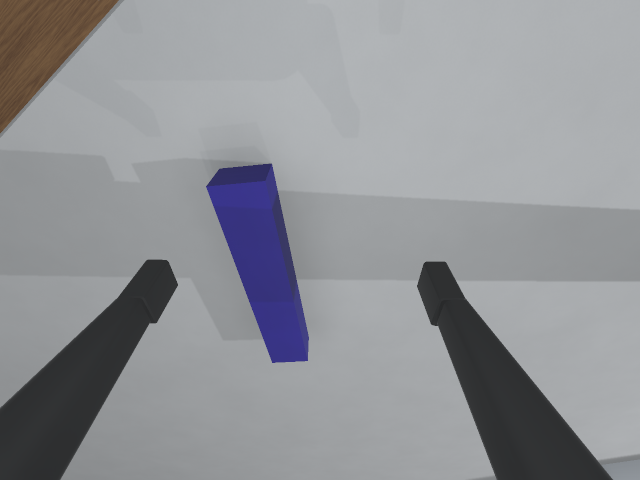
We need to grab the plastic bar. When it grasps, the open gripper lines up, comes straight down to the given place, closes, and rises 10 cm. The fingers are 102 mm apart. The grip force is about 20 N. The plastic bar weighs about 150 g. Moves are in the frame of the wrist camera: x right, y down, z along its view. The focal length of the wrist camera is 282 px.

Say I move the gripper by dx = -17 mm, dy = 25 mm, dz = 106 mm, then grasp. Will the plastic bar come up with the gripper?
Yes

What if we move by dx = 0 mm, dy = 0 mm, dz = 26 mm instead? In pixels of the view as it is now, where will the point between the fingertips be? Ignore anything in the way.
[301, 267]

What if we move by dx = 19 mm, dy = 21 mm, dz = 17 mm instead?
[340, 313]
